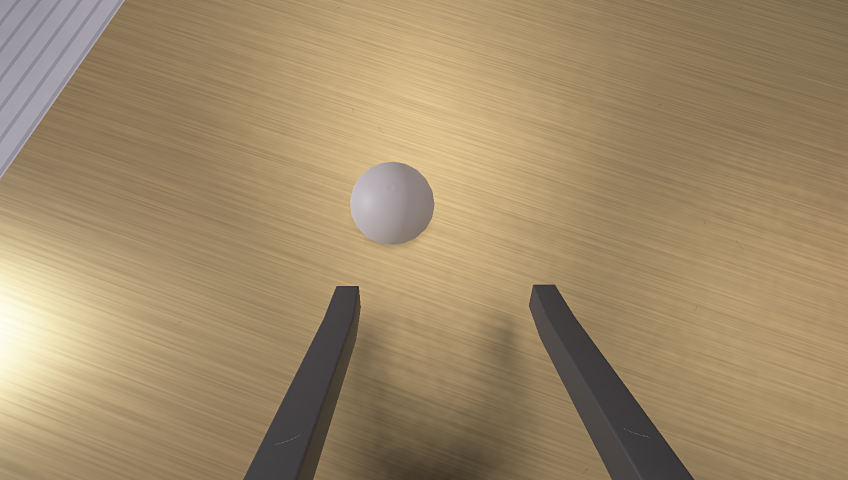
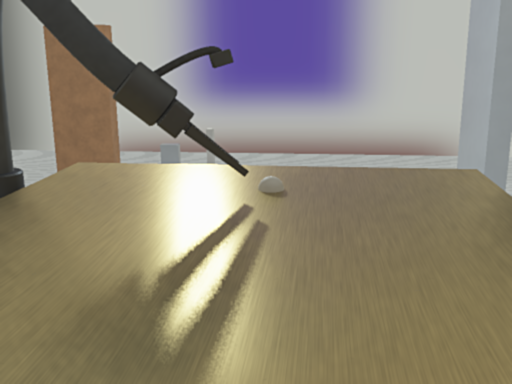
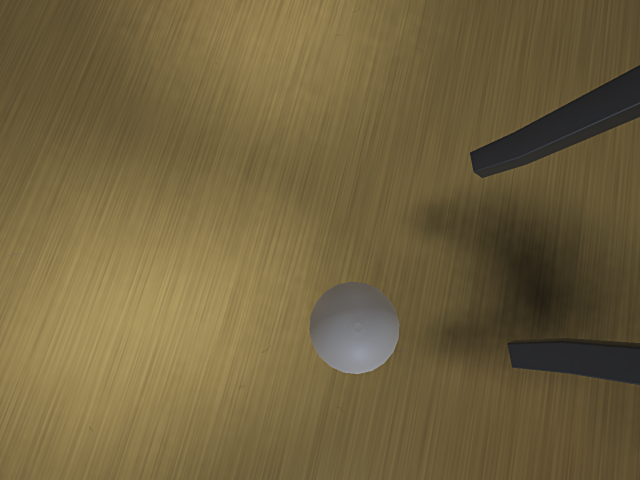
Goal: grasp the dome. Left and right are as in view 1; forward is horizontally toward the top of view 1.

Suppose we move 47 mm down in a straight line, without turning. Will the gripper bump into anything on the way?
Yes
